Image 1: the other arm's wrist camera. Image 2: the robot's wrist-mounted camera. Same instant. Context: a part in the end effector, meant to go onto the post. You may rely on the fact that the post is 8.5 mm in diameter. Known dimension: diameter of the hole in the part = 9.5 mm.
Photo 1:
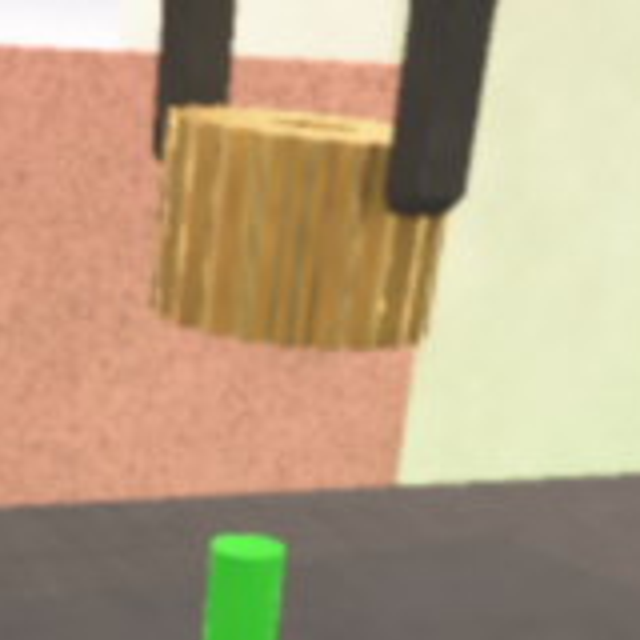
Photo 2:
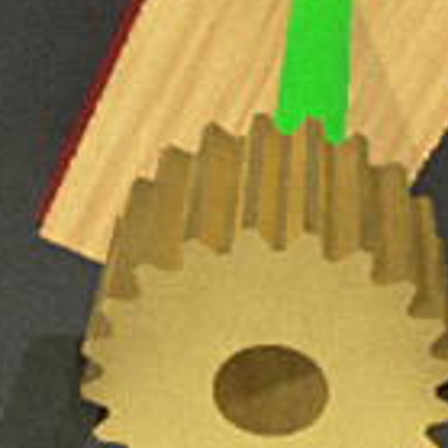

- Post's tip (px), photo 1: (248,546)
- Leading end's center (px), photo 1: (288,320)
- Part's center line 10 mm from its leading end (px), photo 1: (301,222)
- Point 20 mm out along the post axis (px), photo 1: (265,368)
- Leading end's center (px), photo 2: (279,264)
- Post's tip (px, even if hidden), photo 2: (305,170)
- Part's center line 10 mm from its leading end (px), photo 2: (275,326)
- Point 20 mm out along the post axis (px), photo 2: (294,271)
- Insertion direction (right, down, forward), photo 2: [0.00, -0.63, 0.78]
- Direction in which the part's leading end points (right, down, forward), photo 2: [-0.03, -0.62, 0.79]
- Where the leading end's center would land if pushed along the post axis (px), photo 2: (294,139)
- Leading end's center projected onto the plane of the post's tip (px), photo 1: (265,539)
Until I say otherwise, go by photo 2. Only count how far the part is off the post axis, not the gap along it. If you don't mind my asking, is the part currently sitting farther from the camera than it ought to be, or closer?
closer
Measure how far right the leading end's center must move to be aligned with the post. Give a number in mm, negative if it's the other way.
2
